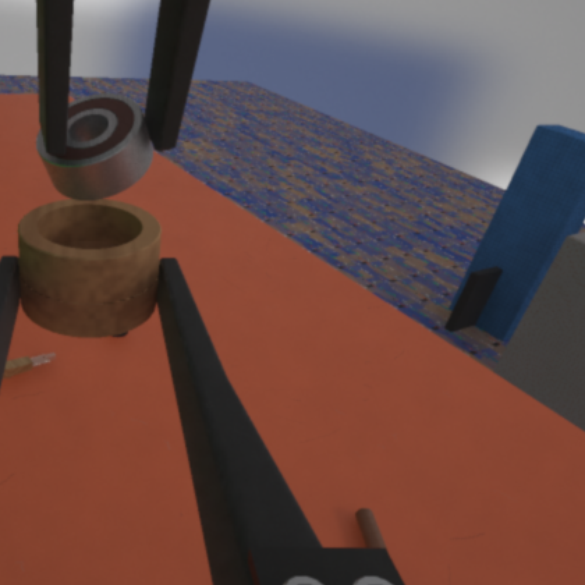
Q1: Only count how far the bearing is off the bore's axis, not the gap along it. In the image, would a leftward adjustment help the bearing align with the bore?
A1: Yes
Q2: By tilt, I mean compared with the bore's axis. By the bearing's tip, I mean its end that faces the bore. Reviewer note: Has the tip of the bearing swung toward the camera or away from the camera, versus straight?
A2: The tip has swung 21.5° away from the camera.
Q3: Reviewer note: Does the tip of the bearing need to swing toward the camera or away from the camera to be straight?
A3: The tip needs to swing 21.5° toward the camera.
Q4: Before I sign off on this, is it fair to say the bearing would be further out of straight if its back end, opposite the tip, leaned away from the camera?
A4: No
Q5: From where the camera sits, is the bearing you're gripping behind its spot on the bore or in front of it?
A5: Behind
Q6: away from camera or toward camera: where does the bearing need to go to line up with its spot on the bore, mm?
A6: toward camera, 4.2 mm
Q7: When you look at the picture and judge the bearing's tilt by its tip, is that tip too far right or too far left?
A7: The tip is too far right.
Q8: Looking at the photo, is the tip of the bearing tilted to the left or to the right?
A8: To the right.
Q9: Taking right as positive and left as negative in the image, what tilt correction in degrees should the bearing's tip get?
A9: -17.1°
